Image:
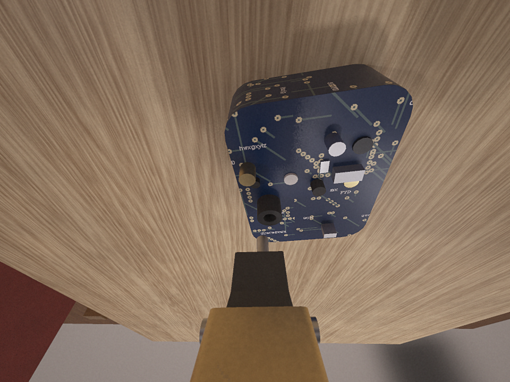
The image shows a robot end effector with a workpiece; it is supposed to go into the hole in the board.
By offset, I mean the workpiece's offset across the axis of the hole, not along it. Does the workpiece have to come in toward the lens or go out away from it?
in
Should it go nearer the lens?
Yes
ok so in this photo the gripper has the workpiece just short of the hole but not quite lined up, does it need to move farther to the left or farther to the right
farther to the right
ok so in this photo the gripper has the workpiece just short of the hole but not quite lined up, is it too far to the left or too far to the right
too far to the left
